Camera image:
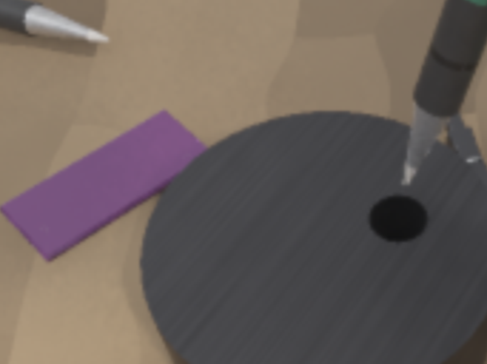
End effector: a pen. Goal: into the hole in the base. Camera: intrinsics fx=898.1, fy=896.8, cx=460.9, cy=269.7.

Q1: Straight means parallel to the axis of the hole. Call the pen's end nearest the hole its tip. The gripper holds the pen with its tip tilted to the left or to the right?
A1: The tip is tilted to the left.

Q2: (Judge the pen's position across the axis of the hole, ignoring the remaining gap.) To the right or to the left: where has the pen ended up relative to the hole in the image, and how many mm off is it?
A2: To the right, 1.4 mm

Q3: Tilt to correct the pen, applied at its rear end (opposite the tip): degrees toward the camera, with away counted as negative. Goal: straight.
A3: 6.1°

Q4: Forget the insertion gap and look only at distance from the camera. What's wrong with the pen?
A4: Too far from the camera.
